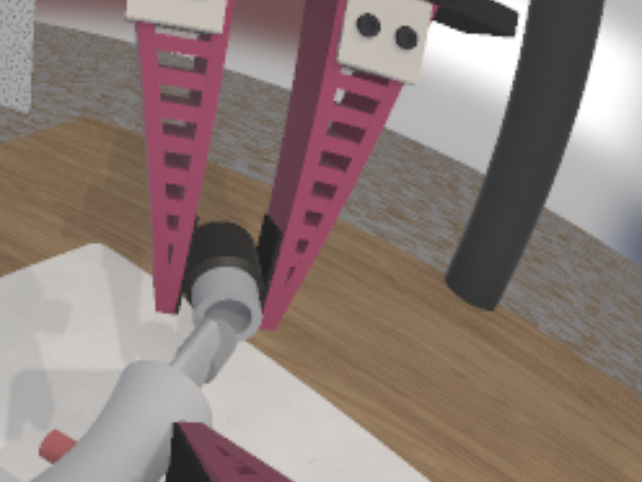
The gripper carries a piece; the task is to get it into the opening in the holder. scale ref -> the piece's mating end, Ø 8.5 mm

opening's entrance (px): (227, 319)
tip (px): (217, 335)
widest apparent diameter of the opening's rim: 48 px
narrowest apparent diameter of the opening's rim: 36 px
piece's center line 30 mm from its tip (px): (139, 436)
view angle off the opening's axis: 42°
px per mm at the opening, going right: 5.0
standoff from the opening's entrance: 5 mm
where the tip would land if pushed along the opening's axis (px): (216, 319)
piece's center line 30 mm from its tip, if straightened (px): (227, 466)
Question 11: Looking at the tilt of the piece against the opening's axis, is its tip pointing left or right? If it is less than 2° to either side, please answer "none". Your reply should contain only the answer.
right
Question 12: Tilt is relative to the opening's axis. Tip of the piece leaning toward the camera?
No
